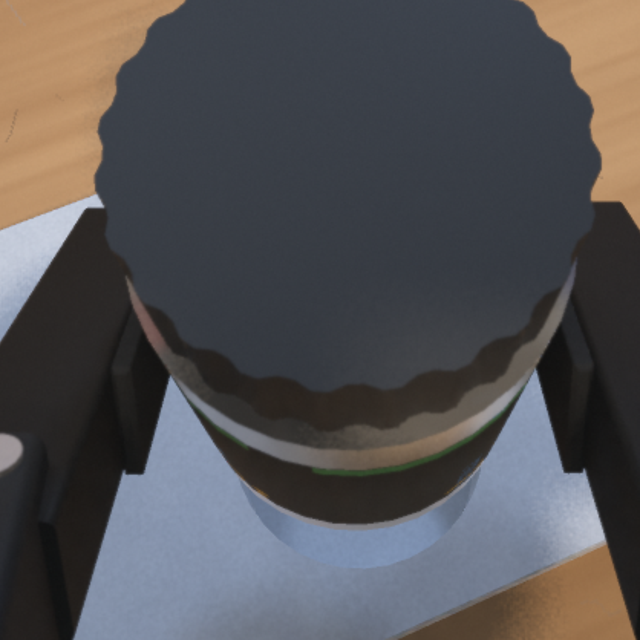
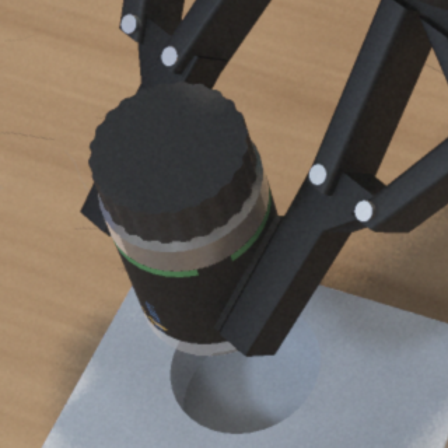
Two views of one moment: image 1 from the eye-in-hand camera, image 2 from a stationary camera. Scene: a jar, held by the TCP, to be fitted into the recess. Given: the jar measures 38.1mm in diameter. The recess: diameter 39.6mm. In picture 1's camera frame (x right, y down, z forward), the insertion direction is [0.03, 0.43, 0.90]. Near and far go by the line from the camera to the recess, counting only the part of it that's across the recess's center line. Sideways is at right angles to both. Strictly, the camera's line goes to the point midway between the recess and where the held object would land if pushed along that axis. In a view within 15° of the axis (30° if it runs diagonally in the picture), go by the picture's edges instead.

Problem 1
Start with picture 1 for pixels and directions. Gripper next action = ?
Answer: It's lined up and straight, so guide it straight in.
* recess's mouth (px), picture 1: (357, 435)
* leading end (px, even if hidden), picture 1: (354, 375)
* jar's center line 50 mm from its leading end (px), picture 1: (348, 216)
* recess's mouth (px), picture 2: (245, 365)
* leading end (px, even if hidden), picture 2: (220, 292)
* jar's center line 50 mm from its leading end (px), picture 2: (179, 179)
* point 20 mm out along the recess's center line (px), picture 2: (231, 327)
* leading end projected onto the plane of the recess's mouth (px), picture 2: (246, 365)
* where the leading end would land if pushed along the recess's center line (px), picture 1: (356, 436)

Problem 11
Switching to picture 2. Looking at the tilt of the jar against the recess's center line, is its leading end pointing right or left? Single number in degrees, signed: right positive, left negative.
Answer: 0

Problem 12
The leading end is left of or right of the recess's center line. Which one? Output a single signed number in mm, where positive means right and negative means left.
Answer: 0.2

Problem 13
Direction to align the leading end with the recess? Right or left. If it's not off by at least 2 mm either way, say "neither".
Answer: neither
